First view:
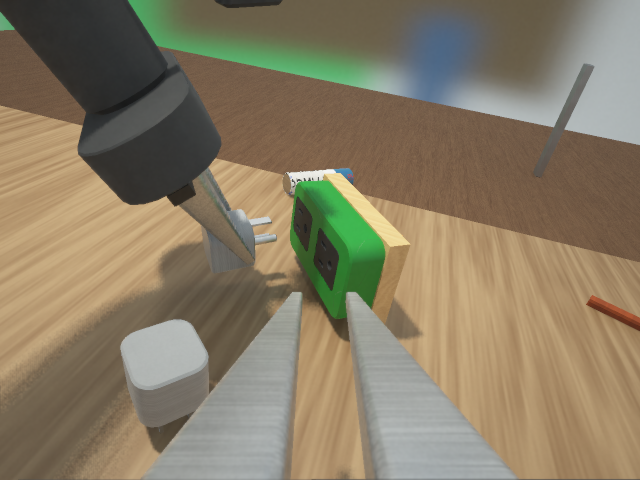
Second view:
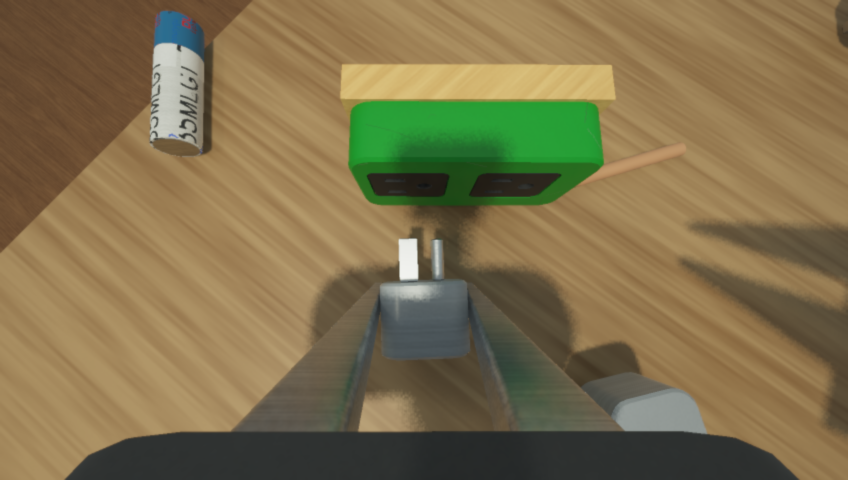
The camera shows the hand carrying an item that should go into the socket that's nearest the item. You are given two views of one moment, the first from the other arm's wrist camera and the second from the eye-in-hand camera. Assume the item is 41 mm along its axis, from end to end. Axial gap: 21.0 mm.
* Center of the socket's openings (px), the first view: [302, 223]
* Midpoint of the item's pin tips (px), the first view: [273, 232]
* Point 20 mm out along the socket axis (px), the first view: [272, 225]
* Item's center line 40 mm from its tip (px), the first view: [208, 244]
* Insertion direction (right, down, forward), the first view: [0.92, -0.09, 0.39]
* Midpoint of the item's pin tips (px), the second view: [421, 239]
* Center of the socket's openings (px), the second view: [409, 186]
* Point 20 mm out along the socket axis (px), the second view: [408, 236]
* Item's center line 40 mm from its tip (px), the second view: [425, 345]
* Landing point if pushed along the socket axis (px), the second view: [421, 187]
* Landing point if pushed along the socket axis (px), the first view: [304, 229]
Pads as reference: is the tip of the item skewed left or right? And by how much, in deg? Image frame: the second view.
Left, 2°
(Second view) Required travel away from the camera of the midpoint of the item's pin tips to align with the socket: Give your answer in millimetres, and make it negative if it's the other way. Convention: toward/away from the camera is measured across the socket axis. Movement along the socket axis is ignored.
-1.8
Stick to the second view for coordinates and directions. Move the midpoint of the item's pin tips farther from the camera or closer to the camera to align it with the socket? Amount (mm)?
Closer, 1.8 mm
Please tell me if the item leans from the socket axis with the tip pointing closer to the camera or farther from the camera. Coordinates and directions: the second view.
Closer
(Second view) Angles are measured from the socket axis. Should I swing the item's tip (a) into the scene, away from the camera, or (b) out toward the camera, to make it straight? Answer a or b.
a
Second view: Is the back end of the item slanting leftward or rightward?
It slants rightward.
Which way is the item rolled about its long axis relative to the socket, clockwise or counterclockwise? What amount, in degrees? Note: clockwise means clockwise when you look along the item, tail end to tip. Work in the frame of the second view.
0°
